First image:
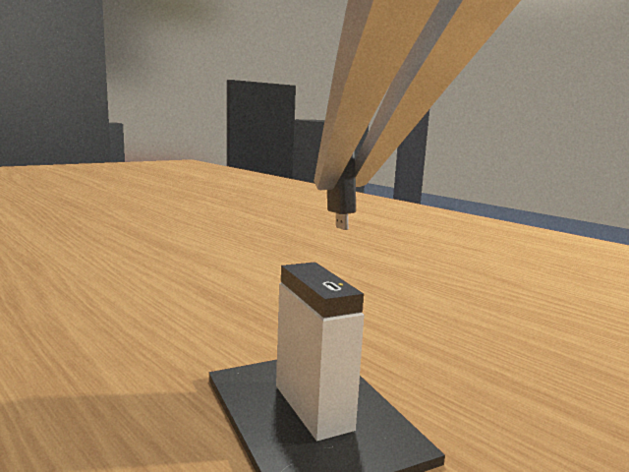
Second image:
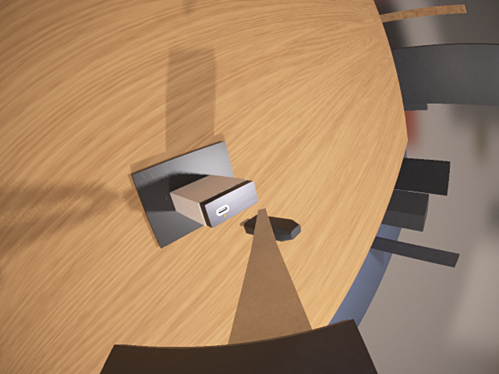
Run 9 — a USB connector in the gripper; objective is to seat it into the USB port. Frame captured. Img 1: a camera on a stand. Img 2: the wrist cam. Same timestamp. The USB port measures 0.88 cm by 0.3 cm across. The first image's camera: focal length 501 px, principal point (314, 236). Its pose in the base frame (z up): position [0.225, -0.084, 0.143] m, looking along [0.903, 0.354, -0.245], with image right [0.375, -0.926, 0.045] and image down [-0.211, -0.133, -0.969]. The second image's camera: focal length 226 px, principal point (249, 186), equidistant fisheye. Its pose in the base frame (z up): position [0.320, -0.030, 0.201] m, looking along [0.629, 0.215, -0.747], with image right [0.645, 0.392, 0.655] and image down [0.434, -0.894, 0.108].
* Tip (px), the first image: (342, 228)
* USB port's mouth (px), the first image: (331, 286)
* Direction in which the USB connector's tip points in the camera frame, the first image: [0.04, 0.98, 0.20]
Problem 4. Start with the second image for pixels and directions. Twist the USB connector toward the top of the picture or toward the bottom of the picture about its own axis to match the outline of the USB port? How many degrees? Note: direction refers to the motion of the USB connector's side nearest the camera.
0°
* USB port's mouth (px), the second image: (222, 210)
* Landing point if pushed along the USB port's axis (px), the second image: (221, 214)
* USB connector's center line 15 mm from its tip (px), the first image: (341, 192)
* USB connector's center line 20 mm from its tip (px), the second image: (268, 226)
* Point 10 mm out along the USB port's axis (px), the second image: (230, 212)
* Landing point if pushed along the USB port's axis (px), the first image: (338, 287)
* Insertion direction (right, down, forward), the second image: [-0.66, -0.11, 0.75]
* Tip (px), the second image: (244, 222)
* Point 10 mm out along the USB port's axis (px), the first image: (333, 263)
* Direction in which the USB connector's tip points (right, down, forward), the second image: [-0.70, -0.02, 0.72]
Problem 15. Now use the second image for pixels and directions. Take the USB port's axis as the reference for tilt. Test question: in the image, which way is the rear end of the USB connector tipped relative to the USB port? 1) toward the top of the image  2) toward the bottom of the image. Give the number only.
1
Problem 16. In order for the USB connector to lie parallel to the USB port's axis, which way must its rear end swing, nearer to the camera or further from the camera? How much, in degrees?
1° nearer
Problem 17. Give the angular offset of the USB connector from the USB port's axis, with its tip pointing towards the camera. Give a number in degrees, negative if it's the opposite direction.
+1
